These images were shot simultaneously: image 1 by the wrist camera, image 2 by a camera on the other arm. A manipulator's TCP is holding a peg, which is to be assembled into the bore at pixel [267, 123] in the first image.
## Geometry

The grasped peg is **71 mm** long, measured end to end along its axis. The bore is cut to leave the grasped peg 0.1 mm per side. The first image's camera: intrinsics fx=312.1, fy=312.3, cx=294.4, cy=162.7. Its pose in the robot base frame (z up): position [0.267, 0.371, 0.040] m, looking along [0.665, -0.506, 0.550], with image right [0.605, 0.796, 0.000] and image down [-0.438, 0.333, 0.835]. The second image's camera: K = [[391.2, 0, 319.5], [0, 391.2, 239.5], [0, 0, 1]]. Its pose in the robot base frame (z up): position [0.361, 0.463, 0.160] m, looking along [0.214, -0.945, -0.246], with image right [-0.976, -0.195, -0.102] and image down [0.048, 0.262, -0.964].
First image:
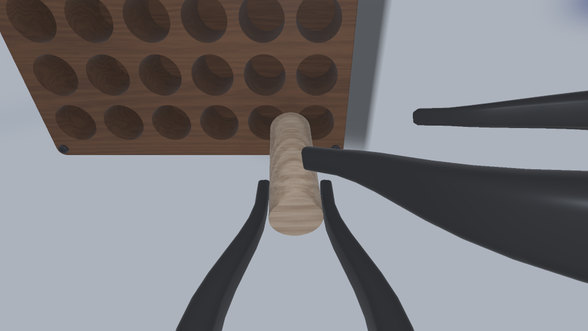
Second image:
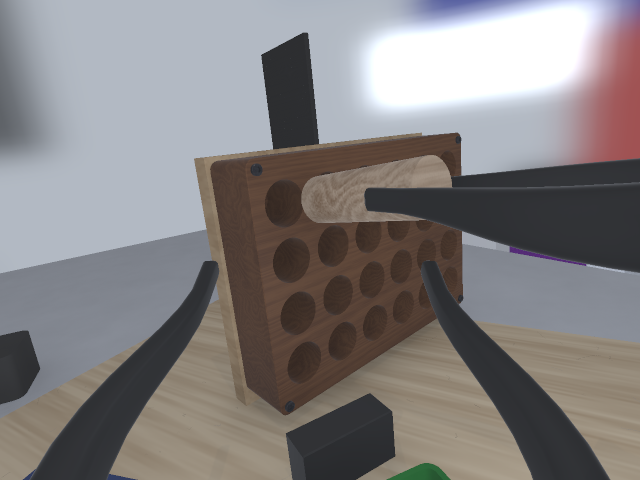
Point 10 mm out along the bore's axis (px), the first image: (266, 130)
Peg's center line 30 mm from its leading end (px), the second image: (359, 195)

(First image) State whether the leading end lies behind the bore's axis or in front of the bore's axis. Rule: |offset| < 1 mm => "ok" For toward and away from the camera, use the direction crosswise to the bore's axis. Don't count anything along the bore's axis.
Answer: In front

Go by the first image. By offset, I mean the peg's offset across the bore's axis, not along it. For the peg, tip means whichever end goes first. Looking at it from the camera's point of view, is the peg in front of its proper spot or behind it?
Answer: front
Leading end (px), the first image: (290, 129)
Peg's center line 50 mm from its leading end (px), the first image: (294, 186)

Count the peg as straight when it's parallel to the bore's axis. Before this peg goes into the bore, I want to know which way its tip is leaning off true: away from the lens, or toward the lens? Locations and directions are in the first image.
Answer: Toward the lens

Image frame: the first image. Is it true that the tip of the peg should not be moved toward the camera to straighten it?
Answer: Yes

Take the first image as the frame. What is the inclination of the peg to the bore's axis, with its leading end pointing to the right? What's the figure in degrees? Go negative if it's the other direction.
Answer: -4
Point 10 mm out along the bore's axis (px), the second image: (341, 194)
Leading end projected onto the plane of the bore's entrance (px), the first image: (290, 122)
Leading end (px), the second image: (320, 199)
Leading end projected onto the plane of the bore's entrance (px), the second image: (308, 198)
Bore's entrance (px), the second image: (328, 193)
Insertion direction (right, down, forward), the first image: [0.00, -0.55, 0.84]
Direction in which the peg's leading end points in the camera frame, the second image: [-0.60, -0.02, 0.80]
